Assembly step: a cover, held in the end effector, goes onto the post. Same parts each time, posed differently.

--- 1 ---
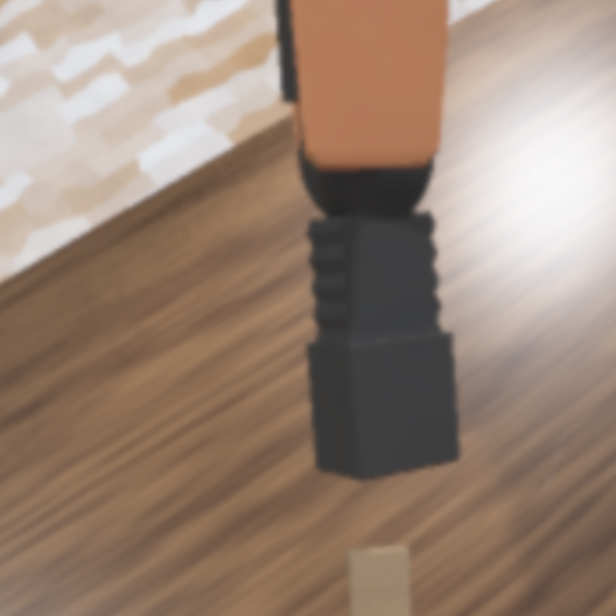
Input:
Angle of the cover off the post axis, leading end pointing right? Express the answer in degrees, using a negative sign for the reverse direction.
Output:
1.5
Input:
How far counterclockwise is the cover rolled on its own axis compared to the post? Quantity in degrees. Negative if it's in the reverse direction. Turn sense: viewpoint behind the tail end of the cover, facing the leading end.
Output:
27.8
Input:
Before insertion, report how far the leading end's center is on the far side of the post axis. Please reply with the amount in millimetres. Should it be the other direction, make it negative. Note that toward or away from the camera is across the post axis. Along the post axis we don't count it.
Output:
2.3
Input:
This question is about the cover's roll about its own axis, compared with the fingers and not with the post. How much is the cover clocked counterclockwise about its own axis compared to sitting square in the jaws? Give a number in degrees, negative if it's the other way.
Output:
27.7
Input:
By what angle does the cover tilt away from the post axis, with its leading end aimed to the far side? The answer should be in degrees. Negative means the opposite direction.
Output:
4.4
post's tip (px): [377, 549]
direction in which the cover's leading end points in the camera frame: [0.07, 1.00, 0.00]

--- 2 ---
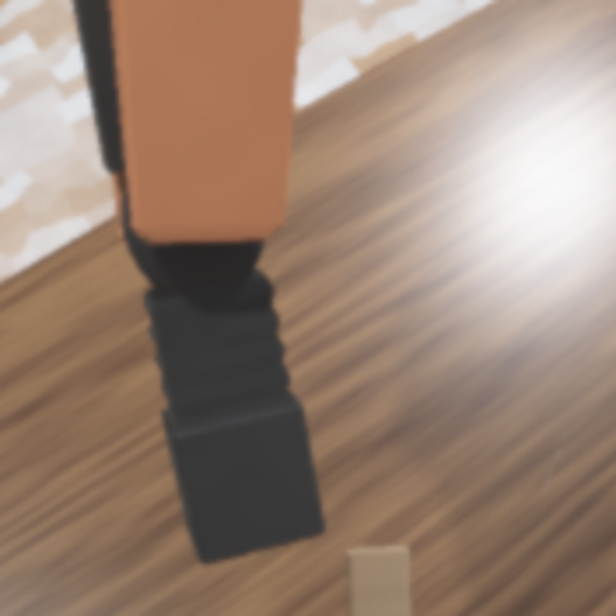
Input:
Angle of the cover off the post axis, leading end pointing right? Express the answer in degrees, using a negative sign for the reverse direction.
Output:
7.4
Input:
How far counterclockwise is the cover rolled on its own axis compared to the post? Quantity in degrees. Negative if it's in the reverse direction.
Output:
11.0
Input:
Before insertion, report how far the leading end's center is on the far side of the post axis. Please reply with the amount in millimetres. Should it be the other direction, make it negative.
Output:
-2.2
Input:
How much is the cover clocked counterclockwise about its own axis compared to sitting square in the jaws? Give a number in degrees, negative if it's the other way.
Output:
-0.8
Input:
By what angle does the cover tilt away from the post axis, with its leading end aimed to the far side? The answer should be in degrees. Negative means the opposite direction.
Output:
15.0
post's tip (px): [377, 549]
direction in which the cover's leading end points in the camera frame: [0.17, 0.97, 0.19]

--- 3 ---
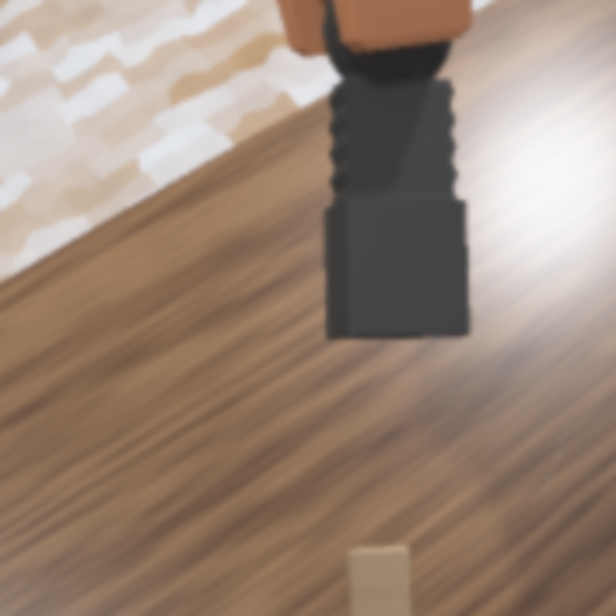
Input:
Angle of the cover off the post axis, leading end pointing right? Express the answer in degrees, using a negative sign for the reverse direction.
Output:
-1.3
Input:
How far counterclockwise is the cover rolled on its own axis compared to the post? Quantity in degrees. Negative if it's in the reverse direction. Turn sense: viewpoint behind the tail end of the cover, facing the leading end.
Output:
10.5
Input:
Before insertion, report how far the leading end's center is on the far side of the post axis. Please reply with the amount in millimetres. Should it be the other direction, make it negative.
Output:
-1.2
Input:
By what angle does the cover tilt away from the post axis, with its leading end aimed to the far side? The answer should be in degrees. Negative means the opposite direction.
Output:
-1.5
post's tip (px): [377, 549]
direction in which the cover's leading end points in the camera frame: [0.02, 1.00, -0.10]

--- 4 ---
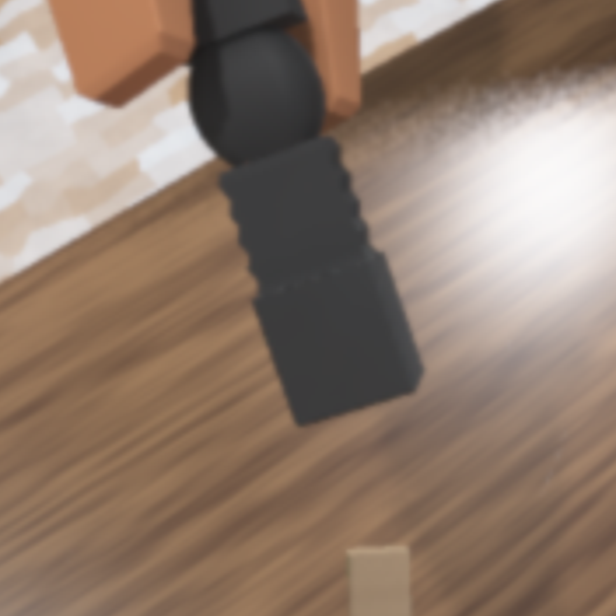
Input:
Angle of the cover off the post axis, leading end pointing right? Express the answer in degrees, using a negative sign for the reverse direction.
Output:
16.6
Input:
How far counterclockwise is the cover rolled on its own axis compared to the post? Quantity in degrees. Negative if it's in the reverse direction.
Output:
-15.1
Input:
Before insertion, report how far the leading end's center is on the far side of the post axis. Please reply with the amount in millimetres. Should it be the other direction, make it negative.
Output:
-1.0
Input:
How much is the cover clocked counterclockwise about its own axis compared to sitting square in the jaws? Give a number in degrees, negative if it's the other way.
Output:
26.9
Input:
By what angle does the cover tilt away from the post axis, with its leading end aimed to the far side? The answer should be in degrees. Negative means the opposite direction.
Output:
6.1
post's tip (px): [377, 549]
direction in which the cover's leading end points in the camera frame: [0.33, 0.94, 0.02]

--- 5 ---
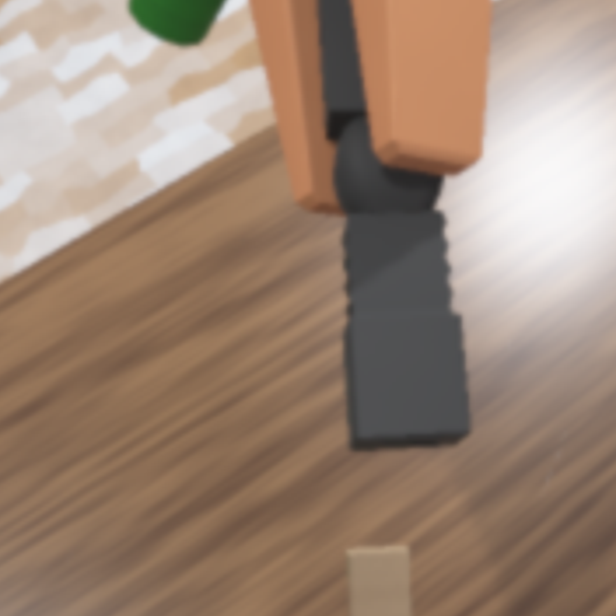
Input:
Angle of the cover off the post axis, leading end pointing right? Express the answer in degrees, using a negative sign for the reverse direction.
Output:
1.6
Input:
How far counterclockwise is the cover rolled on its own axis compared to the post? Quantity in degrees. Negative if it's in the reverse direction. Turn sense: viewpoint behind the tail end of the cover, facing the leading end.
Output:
0.9
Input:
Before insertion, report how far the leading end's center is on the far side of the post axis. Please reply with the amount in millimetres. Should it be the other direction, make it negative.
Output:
8.4
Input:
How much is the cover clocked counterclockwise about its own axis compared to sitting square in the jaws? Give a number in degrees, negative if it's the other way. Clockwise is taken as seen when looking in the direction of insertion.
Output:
-28.0
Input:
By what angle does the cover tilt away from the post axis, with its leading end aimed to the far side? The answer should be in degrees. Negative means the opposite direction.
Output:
-14.0
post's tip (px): [377, 549]
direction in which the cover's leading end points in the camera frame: [0.05, 0.95, -0.31]

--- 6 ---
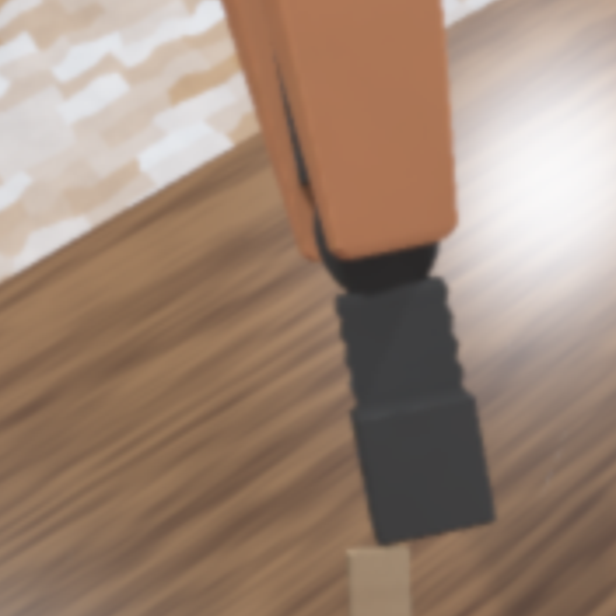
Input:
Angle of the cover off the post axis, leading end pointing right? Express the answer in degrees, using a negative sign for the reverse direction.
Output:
8.3
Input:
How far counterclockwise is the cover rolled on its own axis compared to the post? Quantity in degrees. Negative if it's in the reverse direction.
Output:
-1.4
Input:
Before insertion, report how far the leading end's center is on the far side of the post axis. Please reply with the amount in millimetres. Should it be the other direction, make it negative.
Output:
4.4
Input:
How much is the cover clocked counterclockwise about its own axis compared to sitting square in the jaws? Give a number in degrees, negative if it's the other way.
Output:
-10.3
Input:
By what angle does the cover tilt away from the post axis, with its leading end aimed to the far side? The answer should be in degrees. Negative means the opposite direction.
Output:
4.5
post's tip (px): [377, 549]
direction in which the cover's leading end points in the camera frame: [0.19, 0.98, 0.00]
